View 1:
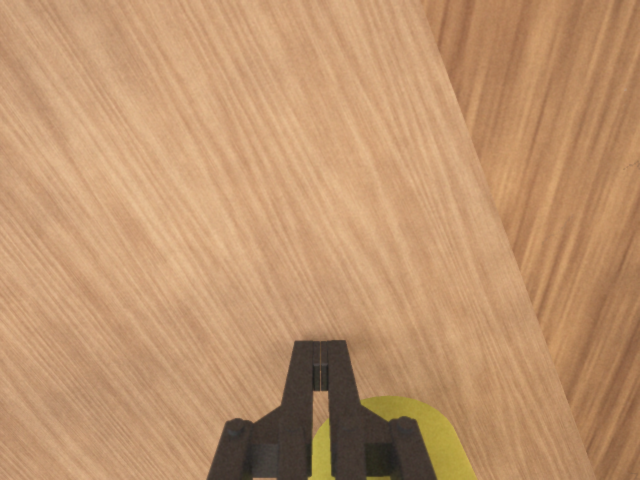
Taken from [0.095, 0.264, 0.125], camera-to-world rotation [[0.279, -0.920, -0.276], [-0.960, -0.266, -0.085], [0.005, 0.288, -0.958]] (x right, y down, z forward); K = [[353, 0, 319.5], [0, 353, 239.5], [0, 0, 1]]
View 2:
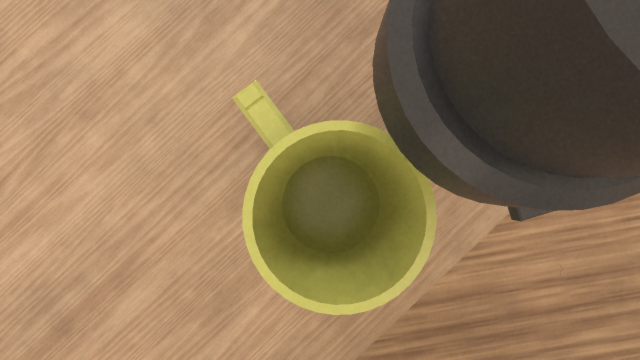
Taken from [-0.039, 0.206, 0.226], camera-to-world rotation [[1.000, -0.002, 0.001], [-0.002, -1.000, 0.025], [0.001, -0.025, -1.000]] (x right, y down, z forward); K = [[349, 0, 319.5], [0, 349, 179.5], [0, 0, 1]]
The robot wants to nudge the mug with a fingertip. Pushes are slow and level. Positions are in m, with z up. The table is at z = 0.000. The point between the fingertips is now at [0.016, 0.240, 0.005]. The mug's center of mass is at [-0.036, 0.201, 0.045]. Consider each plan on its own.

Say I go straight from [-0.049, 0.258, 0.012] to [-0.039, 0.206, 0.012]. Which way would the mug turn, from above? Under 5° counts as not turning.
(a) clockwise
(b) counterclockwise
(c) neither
c

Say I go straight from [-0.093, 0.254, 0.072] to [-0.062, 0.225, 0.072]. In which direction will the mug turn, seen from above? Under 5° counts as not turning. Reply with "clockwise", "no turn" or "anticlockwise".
no turn

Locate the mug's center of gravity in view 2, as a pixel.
[325, 197]
